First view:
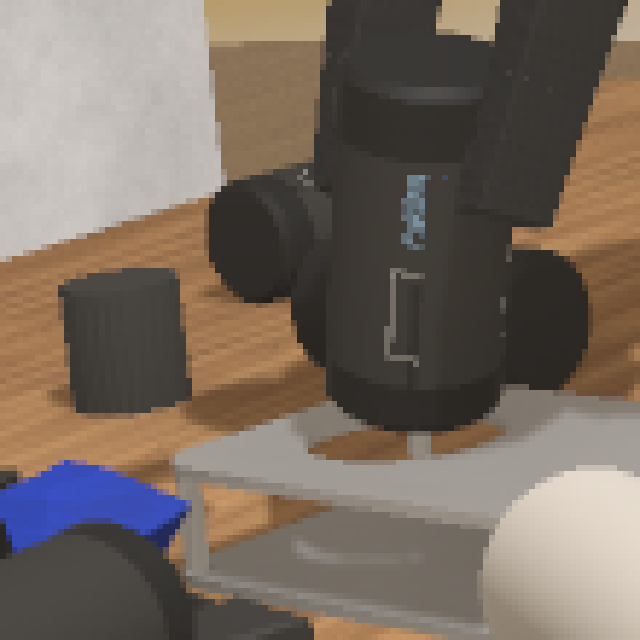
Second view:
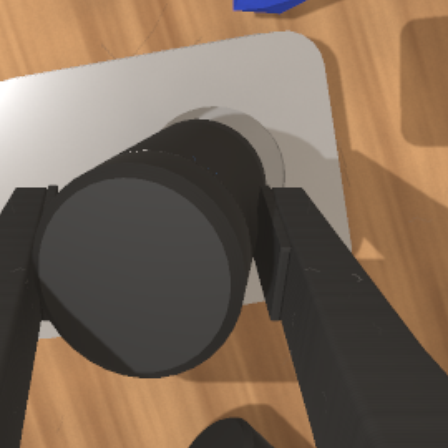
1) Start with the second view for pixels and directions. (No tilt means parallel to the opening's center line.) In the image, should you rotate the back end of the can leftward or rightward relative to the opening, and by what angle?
Rightward, 15°

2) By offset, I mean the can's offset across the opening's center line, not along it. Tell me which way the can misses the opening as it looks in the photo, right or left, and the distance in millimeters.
Left, 4.6 millimeters

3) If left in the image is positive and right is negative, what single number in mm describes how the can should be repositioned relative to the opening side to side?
-4.6 mm

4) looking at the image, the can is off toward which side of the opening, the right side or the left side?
the left side
